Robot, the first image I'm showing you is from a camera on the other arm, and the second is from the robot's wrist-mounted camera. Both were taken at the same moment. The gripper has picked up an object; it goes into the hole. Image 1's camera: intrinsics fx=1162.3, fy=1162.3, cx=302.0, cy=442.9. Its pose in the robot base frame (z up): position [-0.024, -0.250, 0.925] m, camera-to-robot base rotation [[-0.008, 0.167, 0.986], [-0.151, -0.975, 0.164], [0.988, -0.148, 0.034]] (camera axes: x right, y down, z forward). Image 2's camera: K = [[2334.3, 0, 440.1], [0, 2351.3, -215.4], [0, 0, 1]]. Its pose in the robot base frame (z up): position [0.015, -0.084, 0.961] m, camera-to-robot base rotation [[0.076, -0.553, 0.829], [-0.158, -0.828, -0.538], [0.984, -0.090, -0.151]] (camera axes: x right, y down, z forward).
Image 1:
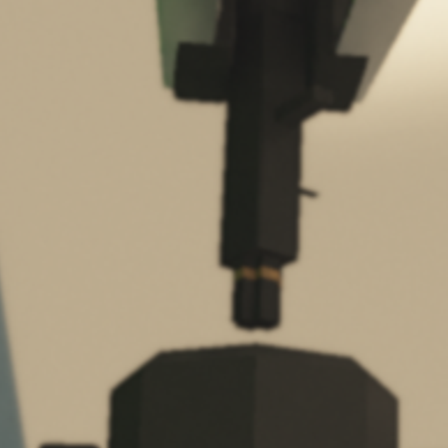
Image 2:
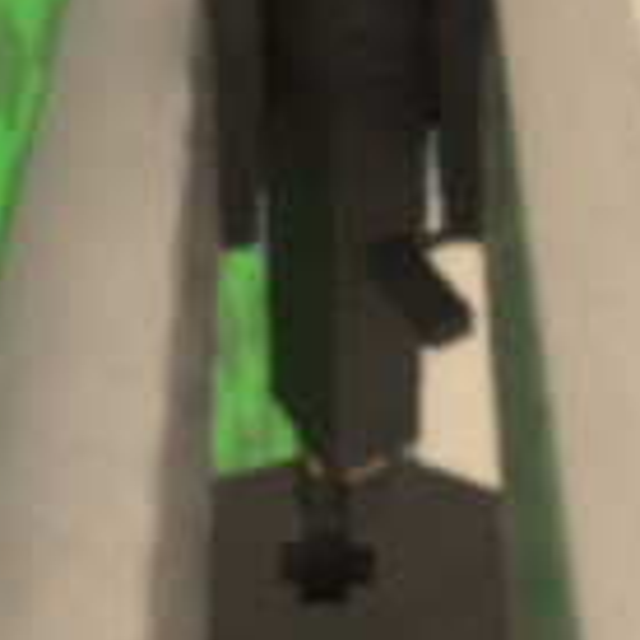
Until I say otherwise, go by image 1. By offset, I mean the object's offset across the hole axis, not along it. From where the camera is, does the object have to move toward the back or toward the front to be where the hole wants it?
back
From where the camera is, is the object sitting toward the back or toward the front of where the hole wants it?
front
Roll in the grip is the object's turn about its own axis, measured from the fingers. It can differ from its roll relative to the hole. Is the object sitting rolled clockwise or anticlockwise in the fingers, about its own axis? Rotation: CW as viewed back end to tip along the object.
anticlockwise
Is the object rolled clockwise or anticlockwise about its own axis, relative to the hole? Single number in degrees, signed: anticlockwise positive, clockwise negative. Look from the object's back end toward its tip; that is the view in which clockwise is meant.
34
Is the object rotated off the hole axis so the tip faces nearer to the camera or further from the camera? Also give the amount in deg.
0°
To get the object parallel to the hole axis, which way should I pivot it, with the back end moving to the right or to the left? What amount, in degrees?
1° left
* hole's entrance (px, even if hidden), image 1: (243, 385)
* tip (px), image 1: (255, 325)
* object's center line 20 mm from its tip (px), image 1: (261, 180)
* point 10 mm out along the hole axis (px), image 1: (245, 310)
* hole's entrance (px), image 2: (325, 564)
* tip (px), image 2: (342, 500)
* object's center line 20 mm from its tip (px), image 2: (344, 285)
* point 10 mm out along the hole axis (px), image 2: (323, 466)
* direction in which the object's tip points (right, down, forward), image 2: [-0.03, 0.85, 0.53]
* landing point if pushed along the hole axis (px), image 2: (343, 576)
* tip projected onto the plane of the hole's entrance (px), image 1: (254, 383)
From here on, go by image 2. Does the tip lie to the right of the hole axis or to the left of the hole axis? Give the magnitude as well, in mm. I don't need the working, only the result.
1.3 mm right
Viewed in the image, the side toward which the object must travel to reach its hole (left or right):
Left
